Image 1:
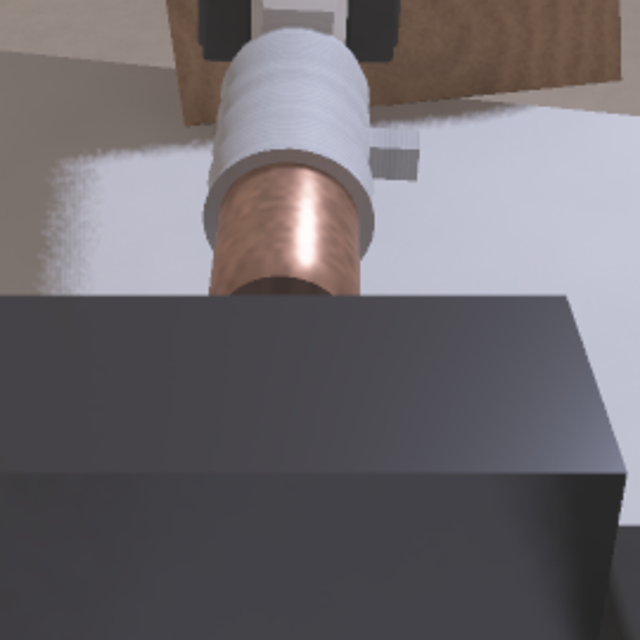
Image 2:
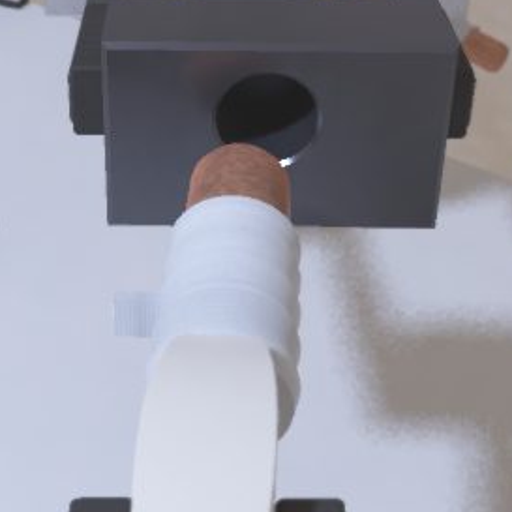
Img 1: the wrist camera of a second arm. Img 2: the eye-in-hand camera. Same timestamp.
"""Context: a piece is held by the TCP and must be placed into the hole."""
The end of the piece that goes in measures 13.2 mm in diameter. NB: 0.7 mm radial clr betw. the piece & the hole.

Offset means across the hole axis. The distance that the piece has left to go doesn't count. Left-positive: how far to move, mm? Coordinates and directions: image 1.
3.9 mm

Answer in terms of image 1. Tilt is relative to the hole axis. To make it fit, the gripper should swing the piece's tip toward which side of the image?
Right

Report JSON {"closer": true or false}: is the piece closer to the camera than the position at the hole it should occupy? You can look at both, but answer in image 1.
{"closer": false}

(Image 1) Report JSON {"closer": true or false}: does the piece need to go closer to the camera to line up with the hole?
{"closer": true}

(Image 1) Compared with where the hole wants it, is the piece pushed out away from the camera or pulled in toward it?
Pushed out
